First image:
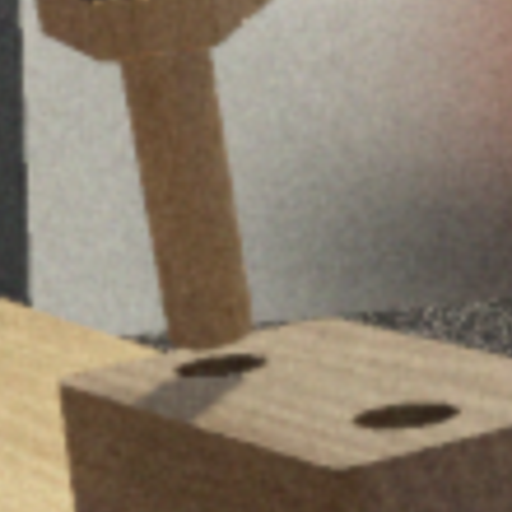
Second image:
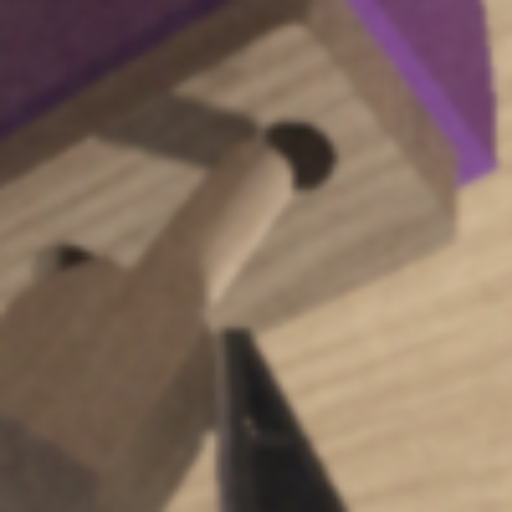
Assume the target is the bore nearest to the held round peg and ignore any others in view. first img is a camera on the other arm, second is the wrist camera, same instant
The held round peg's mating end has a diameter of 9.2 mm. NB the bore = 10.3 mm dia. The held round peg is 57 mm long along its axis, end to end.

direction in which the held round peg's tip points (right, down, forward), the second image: [0.43, -0.48, 0.76]
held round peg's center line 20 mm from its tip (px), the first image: (181, 153)
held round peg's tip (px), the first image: (211, 329)
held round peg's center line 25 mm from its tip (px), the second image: (163, 297)
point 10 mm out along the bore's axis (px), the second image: (284, 205)
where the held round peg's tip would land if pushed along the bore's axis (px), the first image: (215, 374)
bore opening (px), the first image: (220, 365)
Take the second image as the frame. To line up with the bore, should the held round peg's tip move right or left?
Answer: right
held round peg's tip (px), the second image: (255, 176)
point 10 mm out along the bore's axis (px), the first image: (210, 273)
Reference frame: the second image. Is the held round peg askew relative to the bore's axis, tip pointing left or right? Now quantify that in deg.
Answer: 15 degrees right
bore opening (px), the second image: (293, 156)
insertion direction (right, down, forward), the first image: [0.11, 0.96, 0.25]
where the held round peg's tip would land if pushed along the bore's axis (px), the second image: (260, 153)
